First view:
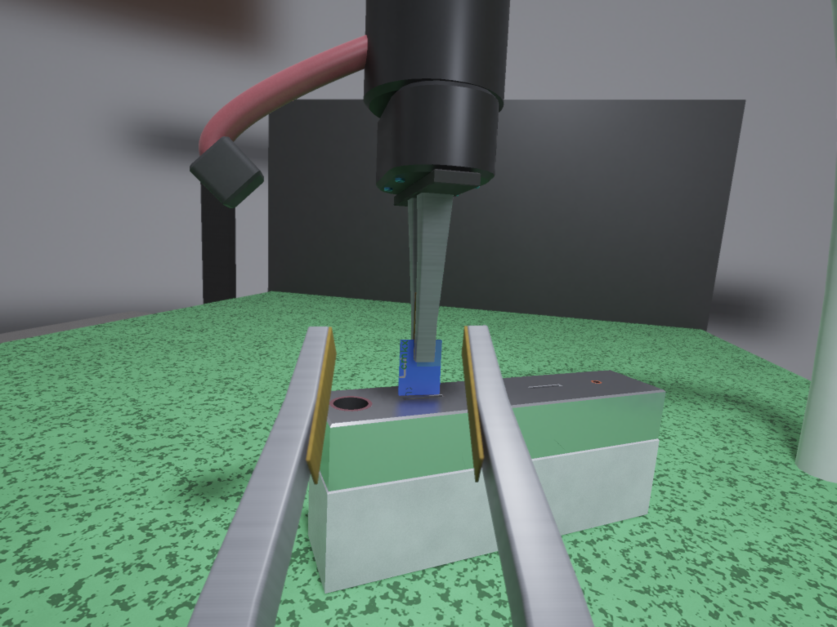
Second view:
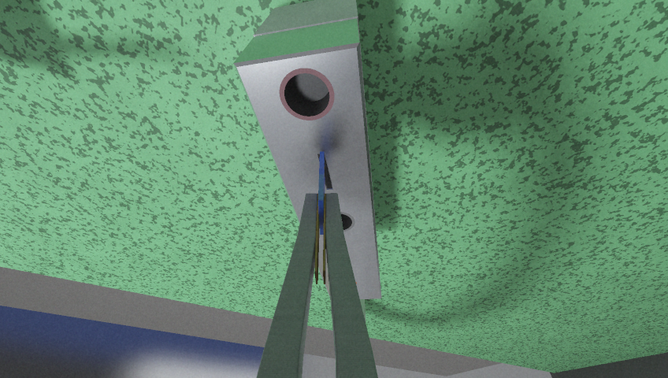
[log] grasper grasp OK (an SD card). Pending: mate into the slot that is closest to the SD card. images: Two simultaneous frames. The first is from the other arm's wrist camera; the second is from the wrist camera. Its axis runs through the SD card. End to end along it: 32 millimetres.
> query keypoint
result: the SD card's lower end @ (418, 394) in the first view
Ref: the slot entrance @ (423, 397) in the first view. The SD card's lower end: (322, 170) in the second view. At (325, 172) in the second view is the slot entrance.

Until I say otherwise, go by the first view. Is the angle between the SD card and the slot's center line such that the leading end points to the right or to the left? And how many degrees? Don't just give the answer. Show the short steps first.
Leading end at (418, 394)
10 mm back along its center line: (419, 377)
If it were straight, that would be at (419, 377)
The difference has a component of 0.3 px to the left
At about 1.75 px/mm, that's 0.3 / 1.75 = 0.2 mm
Its tail end leans asin(0.2 / 10) = 1° that way, so its leading end points to the right
Answer: Right, 1 degree
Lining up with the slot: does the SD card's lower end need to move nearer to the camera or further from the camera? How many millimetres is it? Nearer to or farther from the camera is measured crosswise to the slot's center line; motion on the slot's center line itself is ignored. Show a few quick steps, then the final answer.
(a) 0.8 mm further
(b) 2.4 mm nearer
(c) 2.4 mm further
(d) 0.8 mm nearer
The first view: leading end at (418, 394), slot at (423, 397)
The second view: leading end at (322, 170), slot at (325, 172)
Let g be the gap along the axis, d the offset away from the first view's camera, and s the offset to the right in the first view
s ≈ -3.0 mm
In the first view it looks 1.2 mm out along the axis: 0.94 g + 0.33 d = 1.2
In the second view it looks -1.8 mm across the axis (right is positive): 0.98 d - 0.18 s = -1.8
Solving: g = 2.1 mm, d = -2.4 mm
Answer: c
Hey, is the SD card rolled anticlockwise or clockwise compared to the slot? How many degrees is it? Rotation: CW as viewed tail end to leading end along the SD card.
Clockwise, 10 degrees
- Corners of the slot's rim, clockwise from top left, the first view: (402, 397), (442, 394), (444, 396), (404, 399)
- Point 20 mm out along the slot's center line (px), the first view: (426, 363)
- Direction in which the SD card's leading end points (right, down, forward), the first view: [-0.04, 0.99, 0.13]
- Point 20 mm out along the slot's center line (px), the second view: (323, 200)
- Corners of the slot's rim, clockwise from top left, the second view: (318, 154), (324, 153), (332, 188), (327, 189)
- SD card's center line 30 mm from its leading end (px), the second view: (321, 215)
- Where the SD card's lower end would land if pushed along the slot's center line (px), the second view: (322, 167)
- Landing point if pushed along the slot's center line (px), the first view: (418, 398)
